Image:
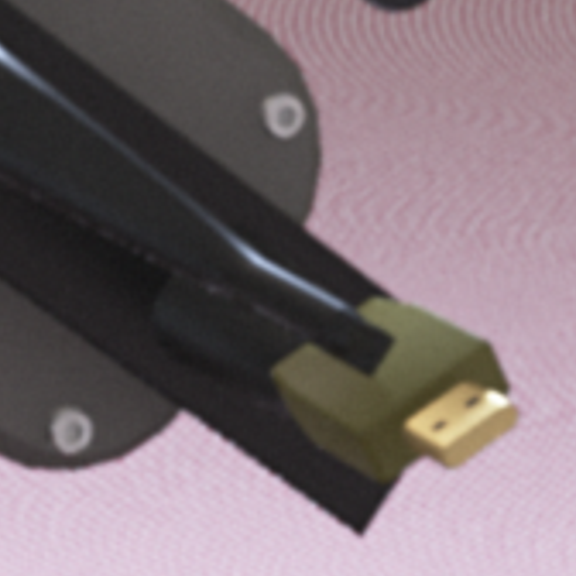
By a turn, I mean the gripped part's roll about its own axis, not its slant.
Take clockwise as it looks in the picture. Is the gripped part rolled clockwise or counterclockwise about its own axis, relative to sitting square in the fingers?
Clockwise
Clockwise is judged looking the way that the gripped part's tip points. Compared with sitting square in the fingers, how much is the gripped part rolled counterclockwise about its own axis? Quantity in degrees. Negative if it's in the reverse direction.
25
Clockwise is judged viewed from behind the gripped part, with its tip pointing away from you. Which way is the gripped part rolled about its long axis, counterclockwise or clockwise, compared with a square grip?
Counterclockwise
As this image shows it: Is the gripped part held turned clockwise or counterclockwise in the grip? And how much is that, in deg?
25 degrees clockwise
